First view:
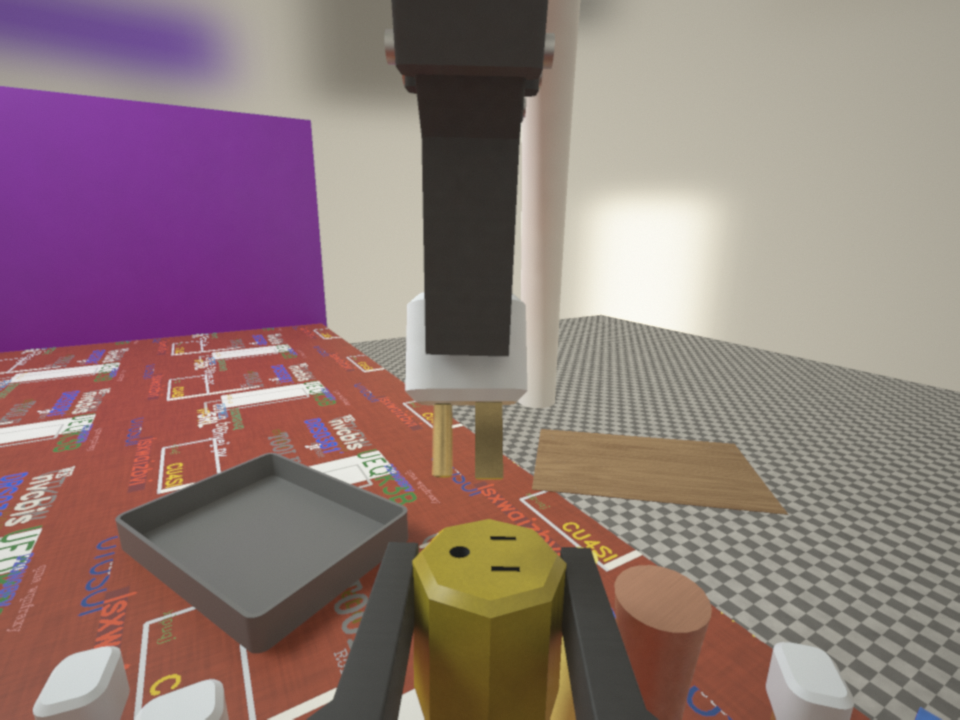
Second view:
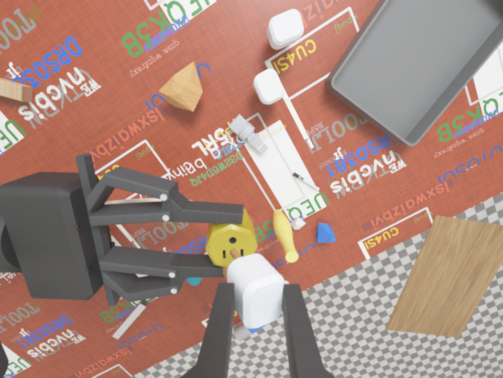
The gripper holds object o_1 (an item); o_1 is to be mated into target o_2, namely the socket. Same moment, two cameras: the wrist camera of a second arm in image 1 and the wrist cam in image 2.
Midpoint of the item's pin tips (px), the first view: (467, 476)
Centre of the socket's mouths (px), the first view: (483, 552)
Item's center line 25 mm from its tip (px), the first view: (467, 371)
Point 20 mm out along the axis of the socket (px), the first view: (485, 476)
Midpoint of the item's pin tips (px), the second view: (233, 259)
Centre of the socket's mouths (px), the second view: (232, 247)
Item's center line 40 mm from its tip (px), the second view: (263, 301)
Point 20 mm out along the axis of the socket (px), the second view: (234, 264)
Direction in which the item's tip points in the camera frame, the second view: [-0.44, -0.28, 0.85]
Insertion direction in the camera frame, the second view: [-0.11, -0.33, 0.94]
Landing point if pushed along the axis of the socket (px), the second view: (231, 242)
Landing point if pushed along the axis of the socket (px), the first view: (466, 553)
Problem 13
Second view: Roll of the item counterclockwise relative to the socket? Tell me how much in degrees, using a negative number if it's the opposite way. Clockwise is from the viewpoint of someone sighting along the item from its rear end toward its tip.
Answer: 0
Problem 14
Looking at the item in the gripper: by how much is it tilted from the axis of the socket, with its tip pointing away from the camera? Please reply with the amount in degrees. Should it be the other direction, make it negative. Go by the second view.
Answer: +1
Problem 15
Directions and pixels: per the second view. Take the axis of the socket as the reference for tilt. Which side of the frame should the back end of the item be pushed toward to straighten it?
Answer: Left
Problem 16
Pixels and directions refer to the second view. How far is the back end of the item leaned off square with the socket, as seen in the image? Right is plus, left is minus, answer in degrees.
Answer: 20°
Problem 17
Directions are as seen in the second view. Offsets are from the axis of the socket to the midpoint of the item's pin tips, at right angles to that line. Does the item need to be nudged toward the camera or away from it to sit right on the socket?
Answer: Away from it
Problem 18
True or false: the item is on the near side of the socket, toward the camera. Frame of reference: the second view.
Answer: True
